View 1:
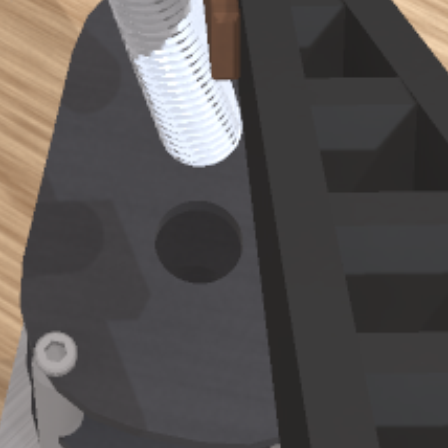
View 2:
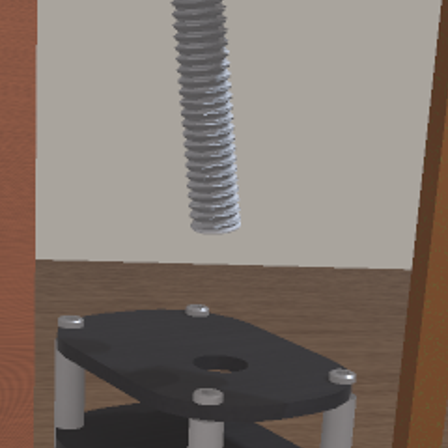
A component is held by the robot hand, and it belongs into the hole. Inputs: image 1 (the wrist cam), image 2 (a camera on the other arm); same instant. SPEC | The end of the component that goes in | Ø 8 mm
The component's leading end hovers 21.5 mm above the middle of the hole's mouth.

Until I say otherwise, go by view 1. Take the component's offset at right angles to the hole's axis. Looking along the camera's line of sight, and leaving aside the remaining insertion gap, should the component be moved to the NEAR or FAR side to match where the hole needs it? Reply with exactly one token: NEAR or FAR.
NEAR
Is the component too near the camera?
No
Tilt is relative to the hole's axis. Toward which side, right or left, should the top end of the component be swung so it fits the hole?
right
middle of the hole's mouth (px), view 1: [198, 241]
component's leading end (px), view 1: [202, 130]
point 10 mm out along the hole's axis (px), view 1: [201, 202]
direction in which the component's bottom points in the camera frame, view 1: [0.21, 0.54, 0.81]
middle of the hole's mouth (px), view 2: [220, 363]
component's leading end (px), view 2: [216, 227]
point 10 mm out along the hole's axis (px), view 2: [224, 302]
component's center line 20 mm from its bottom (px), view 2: [205, 96]
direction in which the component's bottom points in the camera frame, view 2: [0.00, 0.90, 0.44]
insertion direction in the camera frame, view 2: [-0.11, 0.94, 0.31]
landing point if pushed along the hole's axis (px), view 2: [208, 360]
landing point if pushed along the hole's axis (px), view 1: [195, 219]
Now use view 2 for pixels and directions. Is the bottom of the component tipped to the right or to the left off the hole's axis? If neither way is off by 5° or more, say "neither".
right
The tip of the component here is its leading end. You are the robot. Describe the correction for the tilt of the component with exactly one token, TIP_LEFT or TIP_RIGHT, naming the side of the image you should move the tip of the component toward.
TIP_LEFT
